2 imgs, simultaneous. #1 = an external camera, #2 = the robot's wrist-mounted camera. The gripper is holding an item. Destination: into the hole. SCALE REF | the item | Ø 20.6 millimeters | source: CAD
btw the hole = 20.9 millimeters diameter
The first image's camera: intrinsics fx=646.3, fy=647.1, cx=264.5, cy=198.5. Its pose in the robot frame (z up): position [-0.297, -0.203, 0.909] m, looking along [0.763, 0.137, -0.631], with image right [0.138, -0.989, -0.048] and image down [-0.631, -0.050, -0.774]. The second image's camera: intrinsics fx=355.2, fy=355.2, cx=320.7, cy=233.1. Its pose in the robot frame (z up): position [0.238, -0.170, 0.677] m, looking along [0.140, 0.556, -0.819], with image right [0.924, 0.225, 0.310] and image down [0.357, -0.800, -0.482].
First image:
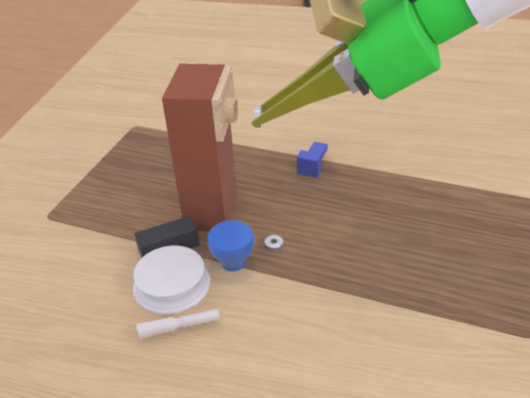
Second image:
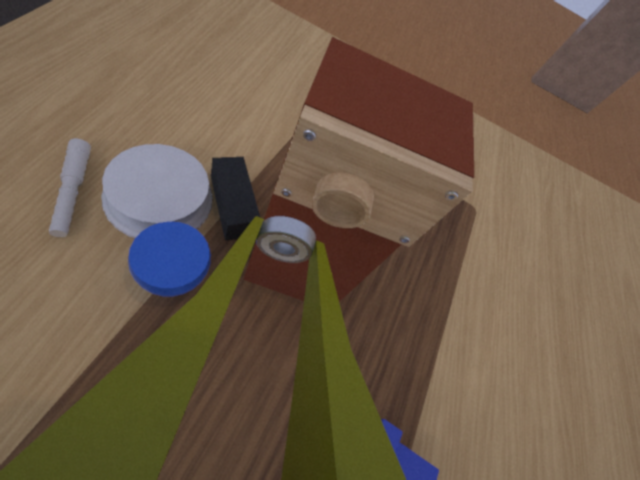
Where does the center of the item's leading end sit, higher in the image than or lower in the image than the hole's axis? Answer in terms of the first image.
Lower
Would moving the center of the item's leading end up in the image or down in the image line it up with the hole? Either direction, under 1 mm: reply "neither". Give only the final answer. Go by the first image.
Up
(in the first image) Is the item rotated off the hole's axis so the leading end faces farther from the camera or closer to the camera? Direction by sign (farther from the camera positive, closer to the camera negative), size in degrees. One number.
-3
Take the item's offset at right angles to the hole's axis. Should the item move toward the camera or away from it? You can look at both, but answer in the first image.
away
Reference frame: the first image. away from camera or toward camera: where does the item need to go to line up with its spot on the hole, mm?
away from camera, 17.3 mm
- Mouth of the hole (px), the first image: (235, 110)
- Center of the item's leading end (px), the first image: (254, 117)
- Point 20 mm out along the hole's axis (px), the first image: (255, 111)
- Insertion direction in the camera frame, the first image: [-0.99, -0.05, 0.14]
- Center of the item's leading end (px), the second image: (288, 233)
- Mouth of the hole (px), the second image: (340, 210)
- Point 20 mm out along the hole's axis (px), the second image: (330, 249)
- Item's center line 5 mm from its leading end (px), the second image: (285, 244)
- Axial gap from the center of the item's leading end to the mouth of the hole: 22.6 mm
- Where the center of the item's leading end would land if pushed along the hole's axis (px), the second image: (303, 188)
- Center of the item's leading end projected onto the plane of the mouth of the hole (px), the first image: (232, 116)
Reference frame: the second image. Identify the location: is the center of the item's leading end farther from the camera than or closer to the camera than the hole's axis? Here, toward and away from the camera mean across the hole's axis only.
Closer
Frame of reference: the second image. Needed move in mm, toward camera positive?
-6.6 mm
